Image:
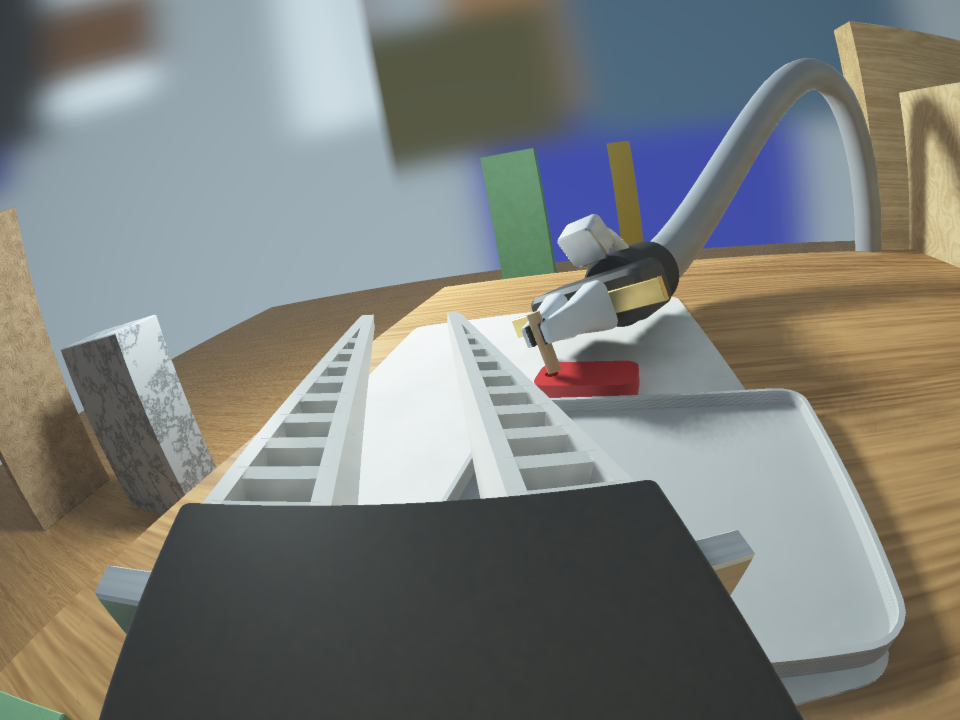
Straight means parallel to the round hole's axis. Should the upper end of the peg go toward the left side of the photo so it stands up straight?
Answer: No
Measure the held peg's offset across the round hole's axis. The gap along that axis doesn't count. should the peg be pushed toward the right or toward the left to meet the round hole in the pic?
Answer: toward the left
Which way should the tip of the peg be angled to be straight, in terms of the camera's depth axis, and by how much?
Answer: Away from the camera, 10.6°
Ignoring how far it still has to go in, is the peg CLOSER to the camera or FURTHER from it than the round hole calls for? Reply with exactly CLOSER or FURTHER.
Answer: CLOSER
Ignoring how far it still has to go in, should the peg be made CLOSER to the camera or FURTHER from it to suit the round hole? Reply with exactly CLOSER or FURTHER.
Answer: FURTHER
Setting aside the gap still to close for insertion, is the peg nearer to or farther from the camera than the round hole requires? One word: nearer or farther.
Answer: nearer
